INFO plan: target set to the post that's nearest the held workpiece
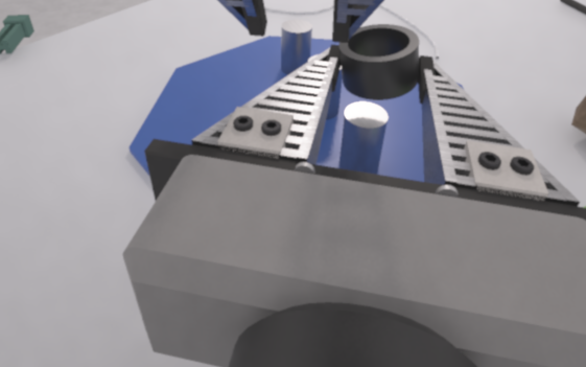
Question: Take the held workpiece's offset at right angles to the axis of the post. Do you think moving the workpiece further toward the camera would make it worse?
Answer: No
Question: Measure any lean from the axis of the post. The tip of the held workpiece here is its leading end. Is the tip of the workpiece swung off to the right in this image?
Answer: Yes.
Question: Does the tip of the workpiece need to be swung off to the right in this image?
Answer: No.
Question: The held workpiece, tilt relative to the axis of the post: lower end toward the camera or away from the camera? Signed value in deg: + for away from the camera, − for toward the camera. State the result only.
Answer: +2
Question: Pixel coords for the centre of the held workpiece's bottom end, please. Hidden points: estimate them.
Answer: (380, 78)
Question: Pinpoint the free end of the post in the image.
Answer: (366, 114)
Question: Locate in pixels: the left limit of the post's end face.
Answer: (345, 111)
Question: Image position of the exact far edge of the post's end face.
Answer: (368, 102)
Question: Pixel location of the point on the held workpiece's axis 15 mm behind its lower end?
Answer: (378, 47)
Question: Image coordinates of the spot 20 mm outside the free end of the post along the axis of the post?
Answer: (372, 75)
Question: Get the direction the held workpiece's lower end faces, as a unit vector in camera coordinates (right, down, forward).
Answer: [0.13, 0.83, 0.54]
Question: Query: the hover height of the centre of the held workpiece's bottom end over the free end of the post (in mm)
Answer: 16.8 mm
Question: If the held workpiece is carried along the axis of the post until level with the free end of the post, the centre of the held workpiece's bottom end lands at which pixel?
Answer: (374, 110)
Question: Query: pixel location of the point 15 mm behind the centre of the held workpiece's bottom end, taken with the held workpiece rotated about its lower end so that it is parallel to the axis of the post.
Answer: (385, 47)
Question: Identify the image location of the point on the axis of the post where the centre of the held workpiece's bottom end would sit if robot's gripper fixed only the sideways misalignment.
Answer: (371, 82)
